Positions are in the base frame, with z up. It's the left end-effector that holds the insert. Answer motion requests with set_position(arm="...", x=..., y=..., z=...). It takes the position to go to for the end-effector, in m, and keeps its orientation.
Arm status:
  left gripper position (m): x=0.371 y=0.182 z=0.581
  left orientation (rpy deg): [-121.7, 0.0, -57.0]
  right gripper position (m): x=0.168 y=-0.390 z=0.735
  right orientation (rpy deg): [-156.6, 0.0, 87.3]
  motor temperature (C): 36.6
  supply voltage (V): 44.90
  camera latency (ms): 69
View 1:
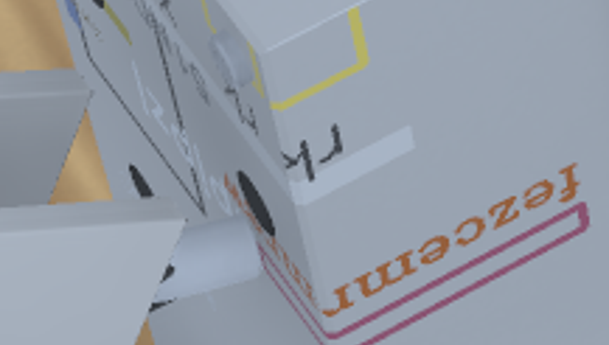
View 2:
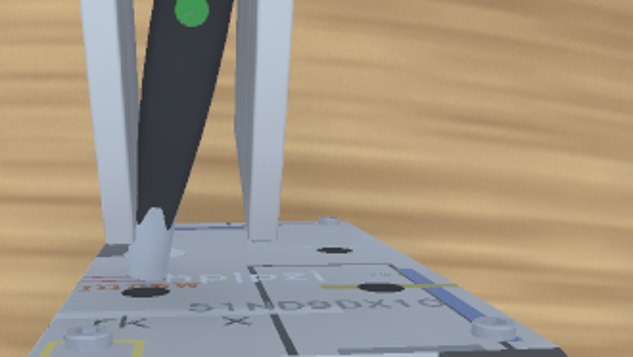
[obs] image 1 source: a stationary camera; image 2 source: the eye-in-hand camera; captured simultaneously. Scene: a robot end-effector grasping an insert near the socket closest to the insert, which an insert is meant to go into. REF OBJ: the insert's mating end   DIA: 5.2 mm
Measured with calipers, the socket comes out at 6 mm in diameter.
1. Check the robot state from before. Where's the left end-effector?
x=0.371 y=0.182 z=0.581
